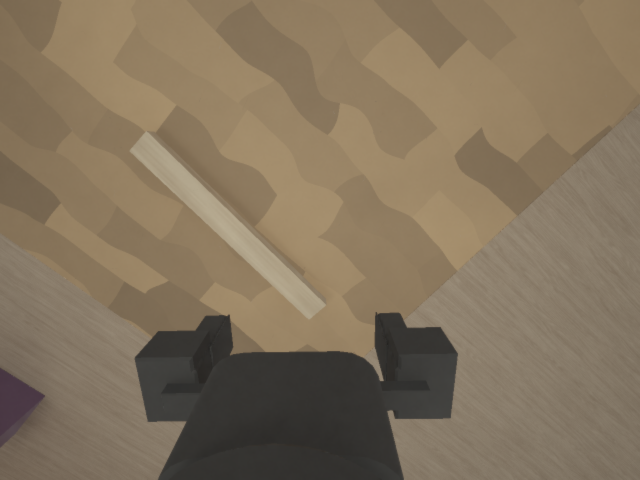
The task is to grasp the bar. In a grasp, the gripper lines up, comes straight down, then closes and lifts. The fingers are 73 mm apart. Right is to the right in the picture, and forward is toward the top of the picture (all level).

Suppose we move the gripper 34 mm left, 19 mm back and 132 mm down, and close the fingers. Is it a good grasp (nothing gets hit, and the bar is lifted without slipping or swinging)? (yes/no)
yes
